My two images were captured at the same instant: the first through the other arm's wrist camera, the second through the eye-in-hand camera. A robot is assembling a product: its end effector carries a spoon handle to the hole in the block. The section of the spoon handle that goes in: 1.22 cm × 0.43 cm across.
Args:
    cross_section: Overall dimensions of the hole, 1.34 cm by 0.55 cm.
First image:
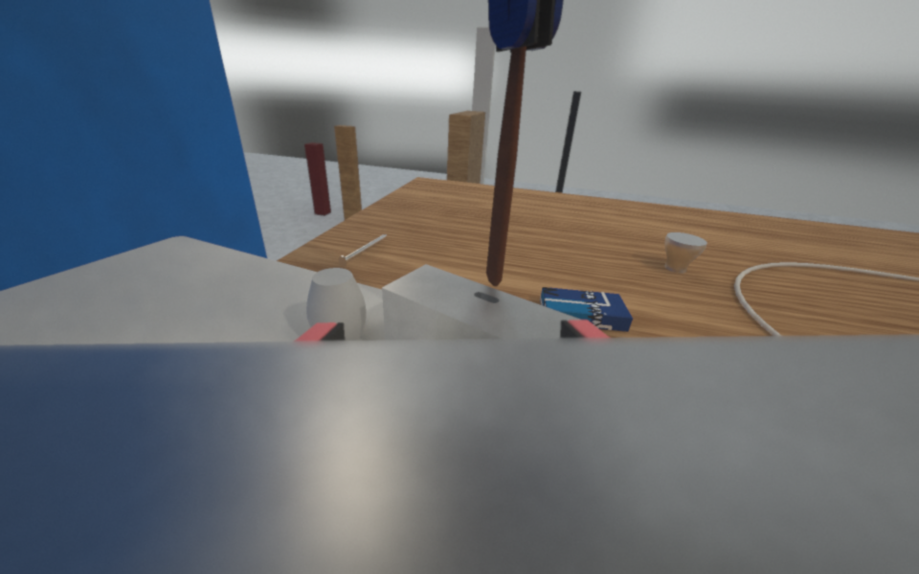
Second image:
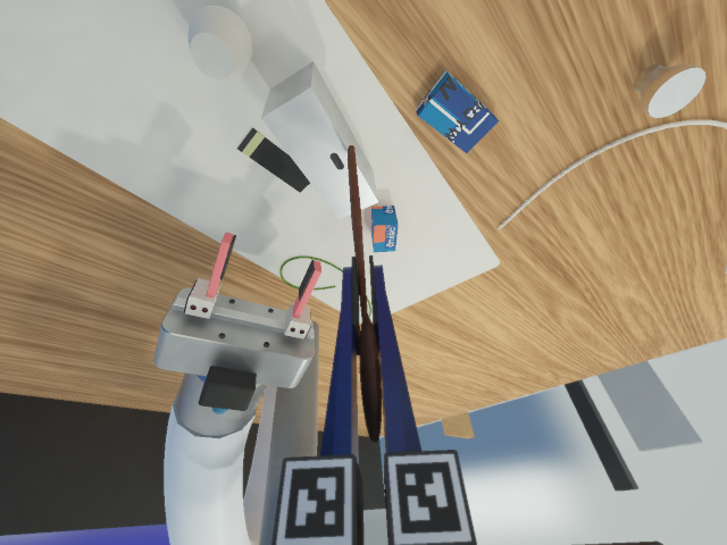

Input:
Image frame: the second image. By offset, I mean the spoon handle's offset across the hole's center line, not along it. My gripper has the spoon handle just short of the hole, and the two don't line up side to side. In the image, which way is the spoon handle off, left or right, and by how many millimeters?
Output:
Right, 9.1 mm

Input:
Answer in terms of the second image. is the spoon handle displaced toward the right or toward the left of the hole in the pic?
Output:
toward the right

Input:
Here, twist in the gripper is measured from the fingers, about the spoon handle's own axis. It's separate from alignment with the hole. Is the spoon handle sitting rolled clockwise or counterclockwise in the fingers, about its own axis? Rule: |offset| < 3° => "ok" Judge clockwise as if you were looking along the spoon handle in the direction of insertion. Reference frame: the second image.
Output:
clockwise

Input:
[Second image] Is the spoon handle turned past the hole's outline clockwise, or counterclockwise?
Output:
clockwise

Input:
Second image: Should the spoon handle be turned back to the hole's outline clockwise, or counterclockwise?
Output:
counterclockwise

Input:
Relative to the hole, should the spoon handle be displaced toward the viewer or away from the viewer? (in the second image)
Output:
Away from the viewer
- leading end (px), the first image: (493, 283)
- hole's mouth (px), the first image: (486, 297)
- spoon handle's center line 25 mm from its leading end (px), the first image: (498, 237)
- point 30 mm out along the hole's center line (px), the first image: (492, 239)
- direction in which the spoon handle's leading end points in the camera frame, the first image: [-0.05, 0.87, 0.49]
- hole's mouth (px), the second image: (337, 161)
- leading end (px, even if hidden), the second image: (350, 151)
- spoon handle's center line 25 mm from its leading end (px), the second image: (352, 173)
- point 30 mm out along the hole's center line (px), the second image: (338, 189)
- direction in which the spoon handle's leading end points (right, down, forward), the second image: [-0.07, -0.78, 0.63]
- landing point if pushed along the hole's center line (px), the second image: (350, 149)
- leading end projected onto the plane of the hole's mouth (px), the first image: (492, 286)
